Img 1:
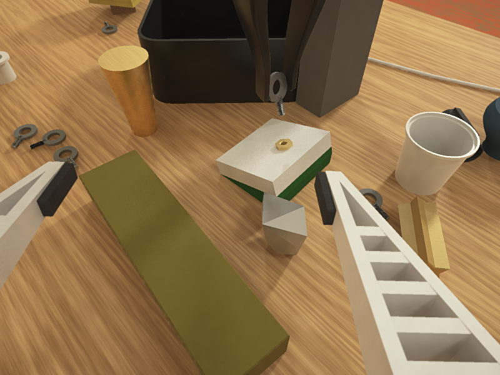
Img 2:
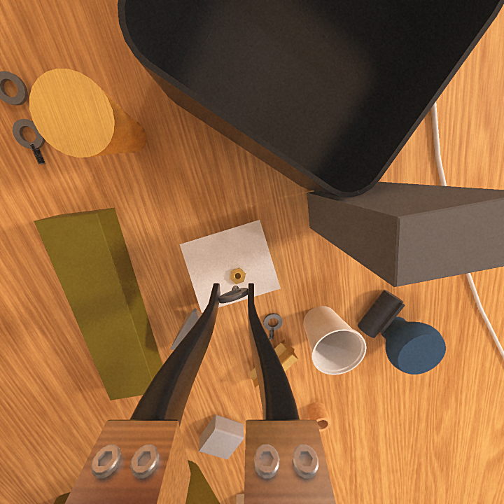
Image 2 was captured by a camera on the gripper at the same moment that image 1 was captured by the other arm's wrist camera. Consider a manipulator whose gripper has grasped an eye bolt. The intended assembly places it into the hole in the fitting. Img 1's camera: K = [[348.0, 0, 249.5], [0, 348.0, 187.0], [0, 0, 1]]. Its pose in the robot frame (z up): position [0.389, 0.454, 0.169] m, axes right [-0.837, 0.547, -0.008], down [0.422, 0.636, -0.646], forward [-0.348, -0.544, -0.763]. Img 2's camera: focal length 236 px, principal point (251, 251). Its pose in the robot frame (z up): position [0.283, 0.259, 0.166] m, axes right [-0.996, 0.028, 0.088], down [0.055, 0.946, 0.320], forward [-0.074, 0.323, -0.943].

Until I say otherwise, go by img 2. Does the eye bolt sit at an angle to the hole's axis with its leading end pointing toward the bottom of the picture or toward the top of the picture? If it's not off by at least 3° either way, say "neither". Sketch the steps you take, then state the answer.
Leading end at (235, 288)
20 mm back along its center line: (233, 296)
If it were straight, that would be at (233, 296)
The difference has a component of 0.0 px toward the bottom of the picture
At about 1.95 px/mm, that's 0.0 / 1.95 = 0.0 mm
Its tail end leans asin(0.0 / 20) = 0° that way
=> neither
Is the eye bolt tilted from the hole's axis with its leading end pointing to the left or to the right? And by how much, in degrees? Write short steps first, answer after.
Leading end at (235, 288)
20 mm back along its center line: (233, 296)
If it were straight, that would be at (233, 296)
The difference has a component of 0.1 px to the right
At about 1.96 px/mm, that's 0.1 / 1.96 = 0.1 mm
Its tail end leans asin(0.1 / 20) = 0° that way
=> 0°
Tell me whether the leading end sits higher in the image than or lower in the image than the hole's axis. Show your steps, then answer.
Leading end at (235, 288), hole at (237, 276)
Gap along the axis ≈ 21.8 mm
Pushed straight in, it lands at (237, 282)
Its miss has a component of 6.2 px toward the bottom of the picture
Scale that way ≈ 1.45 px/mm
Offset = 6.2 / 1.45 = 4.3 mm
=> Lower
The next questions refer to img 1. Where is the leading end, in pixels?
(281, 114)
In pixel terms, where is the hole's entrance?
(283, 142)
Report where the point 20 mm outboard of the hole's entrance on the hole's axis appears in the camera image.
(278, 114)
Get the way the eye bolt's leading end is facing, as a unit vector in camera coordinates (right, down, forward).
[0.22, 0.77, 0.60]
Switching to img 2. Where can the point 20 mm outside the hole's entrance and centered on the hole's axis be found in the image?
(235, 281)
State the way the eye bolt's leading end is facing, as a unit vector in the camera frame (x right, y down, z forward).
[-0.01, -0.04, 1.00]
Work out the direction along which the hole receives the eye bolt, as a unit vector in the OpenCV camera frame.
[0.00, -0.04, 1.00]
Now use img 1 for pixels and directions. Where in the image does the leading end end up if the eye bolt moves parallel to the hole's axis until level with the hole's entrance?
(287, 145)
